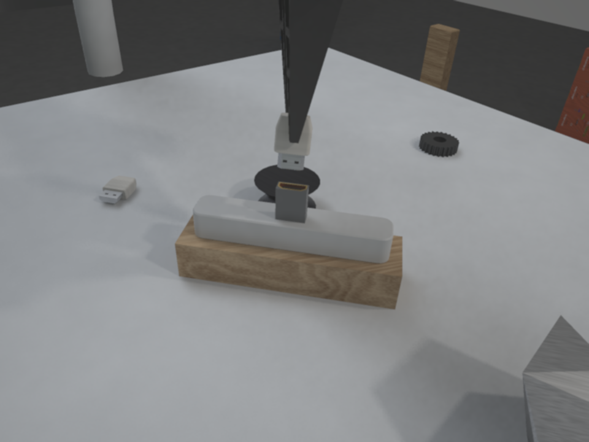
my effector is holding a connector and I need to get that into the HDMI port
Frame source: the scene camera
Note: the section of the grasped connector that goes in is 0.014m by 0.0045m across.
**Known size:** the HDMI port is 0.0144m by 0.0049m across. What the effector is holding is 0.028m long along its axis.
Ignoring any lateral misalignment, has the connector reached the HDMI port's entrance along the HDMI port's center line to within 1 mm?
No

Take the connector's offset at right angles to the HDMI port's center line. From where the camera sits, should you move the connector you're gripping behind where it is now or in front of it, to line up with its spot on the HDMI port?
In front

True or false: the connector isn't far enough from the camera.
False
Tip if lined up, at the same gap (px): [293, 170]
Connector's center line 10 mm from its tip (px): [292, 150]
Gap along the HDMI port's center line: 10 mm
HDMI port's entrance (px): [292, 186]
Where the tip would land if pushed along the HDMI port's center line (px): [289, 184]
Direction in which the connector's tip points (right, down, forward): [-0.10, 0.89, 0.44]

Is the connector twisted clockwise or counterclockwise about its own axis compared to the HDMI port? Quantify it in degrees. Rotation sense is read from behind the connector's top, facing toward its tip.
Counterclockwise, 5 degrees

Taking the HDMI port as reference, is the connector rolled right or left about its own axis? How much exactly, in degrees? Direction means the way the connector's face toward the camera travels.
Right, 5 degrees

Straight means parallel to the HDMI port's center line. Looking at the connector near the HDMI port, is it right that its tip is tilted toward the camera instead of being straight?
Yes

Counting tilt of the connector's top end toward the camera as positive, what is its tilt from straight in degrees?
-10°
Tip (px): [290, 168]
